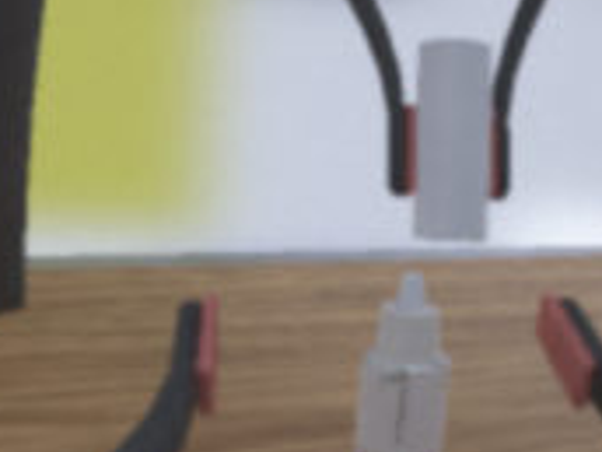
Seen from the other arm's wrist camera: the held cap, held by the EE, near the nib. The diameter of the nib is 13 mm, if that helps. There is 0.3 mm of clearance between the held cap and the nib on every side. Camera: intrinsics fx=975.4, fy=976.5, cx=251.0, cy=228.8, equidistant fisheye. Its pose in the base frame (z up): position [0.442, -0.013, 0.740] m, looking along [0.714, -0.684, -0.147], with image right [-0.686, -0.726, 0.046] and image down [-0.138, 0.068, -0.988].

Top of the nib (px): (413, 275)
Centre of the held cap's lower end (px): (449, 239)
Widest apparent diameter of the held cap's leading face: 75 px
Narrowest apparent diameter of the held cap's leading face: 2 px
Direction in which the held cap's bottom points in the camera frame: [-0.05, 1.00, -0.03]
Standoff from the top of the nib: 6 mm
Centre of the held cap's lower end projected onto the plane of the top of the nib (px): (447, 266)
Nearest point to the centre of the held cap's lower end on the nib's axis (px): (415, 246)
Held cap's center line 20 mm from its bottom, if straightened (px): (456, 145)
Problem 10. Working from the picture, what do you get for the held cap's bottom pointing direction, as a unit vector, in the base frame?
[-0.13, 0.12, -0.98]
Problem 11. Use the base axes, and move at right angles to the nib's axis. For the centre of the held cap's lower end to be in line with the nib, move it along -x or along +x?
-x
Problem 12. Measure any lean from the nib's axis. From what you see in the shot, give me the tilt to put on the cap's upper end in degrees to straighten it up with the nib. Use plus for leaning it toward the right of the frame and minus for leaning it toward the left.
2°
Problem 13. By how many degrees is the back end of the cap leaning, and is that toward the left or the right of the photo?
2°, toward the left.
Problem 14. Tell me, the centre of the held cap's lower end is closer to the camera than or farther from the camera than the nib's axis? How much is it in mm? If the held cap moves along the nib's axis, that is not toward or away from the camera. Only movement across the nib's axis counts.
Can't tell exactly from this view: probably between 2 mm farther and 18 mm farther. A closer look or another angle would help.
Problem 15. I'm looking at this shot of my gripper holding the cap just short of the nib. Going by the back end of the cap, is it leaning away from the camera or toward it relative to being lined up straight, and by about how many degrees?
Away from the camera, 10°
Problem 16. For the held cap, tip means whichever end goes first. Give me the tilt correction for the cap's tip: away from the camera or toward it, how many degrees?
Away from the camera, 10°
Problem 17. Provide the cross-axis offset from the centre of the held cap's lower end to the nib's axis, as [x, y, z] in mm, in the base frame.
[-2.3, 15.2, 0.0]
